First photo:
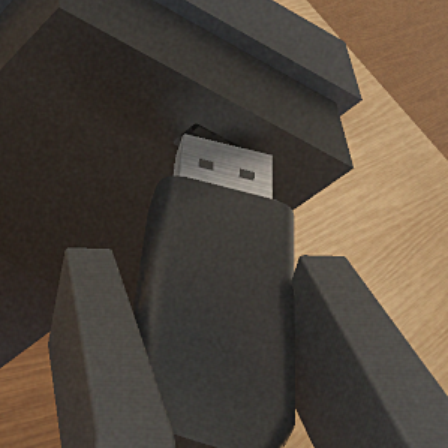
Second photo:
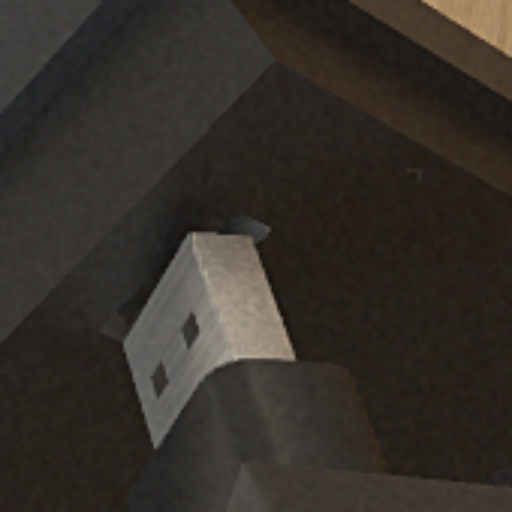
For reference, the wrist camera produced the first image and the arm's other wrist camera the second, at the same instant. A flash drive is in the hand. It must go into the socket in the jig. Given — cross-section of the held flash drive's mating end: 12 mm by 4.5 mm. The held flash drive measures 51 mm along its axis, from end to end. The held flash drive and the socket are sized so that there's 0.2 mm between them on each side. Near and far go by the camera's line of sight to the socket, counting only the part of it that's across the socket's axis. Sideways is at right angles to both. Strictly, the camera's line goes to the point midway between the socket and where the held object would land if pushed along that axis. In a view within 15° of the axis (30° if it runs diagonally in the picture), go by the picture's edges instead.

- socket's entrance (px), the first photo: (219, 151)
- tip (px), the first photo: (223, 155)
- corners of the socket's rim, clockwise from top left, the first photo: (171, 142), (195, 122), (266, 160), (241, 179)
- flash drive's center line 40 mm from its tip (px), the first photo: (206, 379)
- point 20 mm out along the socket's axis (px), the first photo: (235, 264)
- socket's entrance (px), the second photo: (183, 280)
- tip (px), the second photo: (185, 290)
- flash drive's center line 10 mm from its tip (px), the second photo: (224, 410)
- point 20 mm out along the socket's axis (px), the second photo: (315, 493)
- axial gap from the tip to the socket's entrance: 1 mm
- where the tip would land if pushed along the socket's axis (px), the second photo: (177, 277)
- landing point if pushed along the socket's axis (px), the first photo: (222, 148)
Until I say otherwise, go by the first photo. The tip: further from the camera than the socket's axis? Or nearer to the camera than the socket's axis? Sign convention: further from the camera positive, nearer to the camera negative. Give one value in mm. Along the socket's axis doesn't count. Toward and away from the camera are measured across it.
0
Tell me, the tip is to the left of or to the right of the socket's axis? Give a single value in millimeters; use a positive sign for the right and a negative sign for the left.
1
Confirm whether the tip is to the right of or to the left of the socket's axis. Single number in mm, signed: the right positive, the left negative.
1
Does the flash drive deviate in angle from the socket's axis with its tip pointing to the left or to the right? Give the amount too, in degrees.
right, 7.6°
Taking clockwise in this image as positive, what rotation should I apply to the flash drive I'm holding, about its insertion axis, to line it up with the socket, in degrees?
+26.0°
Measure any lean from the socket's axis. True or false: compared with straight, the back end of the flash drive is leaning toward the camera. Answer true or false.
true
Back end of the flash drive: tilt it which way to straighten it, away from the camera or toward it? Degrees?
Away from the camera, 8.4°
